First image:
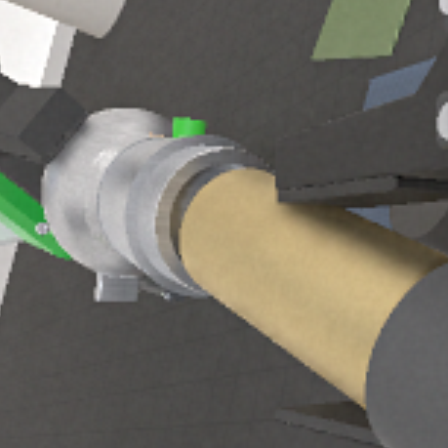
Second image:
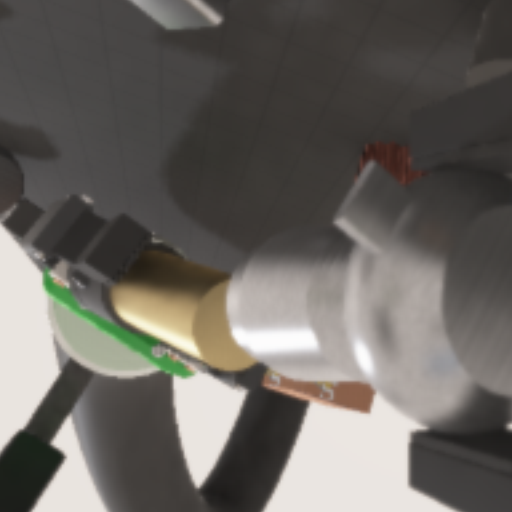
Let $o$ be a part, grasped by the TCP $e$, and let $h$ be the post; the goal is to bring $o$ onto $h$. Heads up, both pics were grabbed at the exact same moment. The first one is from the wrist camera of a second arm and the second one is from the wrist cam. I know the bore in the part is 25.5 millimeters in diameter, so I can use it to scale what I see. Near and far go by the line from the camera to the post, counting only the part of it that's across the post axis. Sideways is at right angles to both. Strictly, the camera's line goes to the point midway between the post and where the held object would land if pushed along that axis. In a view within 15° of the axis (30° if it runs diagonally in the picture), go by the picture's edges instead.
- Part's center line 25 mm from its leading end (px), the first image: (186, 211)
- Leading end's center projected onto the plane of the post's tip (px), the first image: (278, 254)
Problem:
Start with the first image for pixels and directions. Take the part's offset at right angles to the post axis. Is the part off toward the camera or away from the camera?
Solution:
away from the camera
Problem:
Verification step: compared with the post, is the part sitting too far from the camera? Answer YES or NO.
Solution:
YES
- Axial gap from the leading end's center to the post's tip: 22 mm
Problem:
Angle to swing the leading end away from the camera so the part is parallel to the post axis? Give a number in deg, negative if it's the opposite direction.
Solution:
+9
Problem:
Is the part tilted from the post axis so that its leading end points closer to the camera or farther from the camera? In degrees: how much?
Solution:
9° closer
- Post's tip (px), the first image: (240, 233)
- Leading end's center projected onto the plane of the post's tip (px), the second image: (246, 289)
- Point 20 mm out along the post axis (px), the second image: (273, 340)
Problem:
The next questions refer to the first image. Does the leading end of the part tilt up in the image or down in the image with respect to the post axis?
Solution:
Up
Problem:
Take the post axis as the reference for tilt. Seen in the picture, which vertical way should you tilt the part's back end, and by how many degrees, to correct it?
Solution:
Up, 5°
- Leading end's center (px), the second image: (287, 303)
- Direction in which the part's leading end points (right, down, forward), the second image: [-0.60, 0.01, 0.80]
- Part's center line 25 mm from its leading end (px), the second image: (337, 302)
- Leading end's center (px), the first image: (226, 223)
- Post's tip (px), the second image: (237, 325)
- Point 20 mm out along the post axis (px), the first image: (195, 206)
